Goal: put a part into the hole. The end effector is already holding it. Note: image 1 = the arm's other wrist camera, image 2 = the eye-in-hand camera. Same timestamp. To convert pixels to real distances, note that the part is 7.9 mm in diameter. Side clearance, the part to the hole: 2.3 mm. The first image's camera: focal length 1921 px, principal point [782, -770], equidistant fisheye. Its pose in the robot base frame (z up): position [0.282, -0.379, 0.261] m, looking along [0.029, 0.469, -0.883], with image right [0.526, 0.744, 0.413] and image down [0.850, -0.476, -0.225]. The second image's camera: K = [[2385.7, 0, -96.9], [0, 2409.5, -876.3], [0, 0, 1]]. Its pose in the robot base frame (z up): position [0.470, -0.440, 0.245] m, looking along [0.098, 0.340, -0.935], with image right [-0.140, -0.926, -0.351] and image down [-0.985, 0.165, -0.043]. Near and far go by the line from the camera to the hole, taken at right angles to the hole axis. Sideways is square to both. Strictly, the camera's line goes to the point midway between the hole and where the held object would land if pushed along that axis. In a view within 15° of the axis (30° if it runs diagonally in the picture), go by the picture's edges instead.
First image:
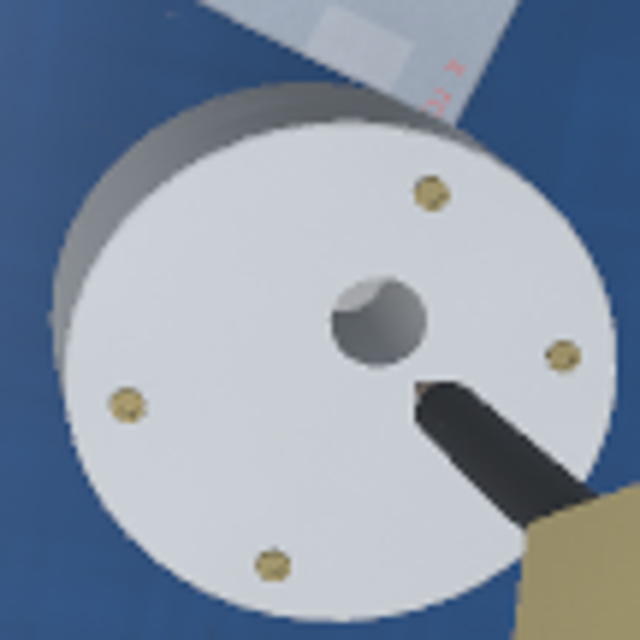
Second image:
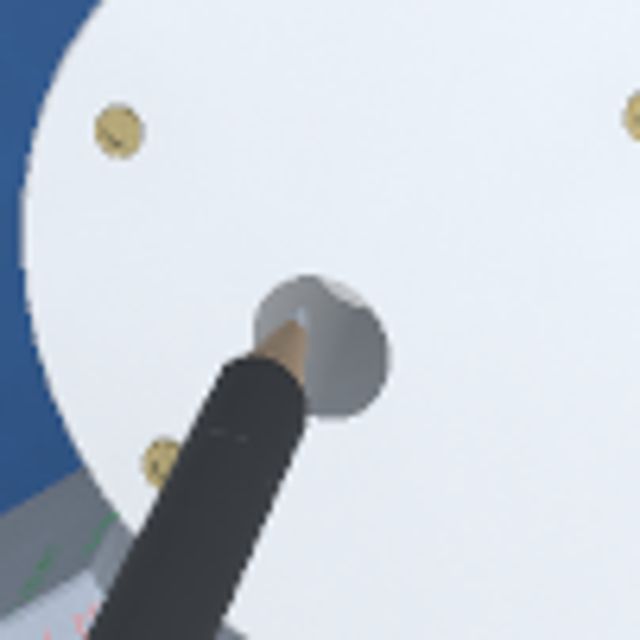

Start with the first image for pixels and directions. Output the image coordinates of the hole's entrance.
[378, 322]

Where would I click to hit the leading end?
[417, 383]

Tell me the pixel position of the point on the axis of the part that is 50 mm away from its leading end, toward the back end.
[538, 495]

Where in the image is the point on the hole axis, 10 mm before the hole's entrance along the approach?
[397, 347]

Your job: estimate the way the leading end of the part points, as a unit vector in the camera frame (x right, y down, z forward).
[-0.41, 0.33, 0.85]

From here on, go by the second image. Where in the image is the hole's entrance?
[320, 347]

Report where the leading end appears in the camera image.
[303, 311]

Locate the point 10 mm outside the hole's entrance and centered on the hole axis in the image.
[298, 398]

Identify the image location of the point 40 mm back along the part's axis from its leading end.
[170, 597]

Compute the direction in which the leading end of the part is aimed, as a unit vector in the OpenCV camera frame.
[0.39, -0.05, 0.92]

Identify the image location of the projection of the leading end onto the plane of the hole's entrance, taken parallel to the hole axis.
[321, 273]

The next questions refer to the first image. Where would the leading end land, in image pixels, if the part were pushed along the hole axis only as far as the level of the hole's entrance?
[401, 362]

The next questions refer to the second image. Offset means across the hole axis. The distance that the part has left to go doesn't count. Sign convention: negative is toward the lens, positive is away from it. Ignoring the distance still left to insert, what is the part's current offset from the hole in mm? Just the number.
-6.0

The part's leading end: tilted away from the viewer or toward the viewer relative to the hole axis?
Toward

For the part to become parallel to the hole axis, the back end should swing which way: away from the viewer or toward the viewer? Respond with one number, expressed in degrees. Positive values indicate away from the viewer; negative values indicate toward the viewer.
-6
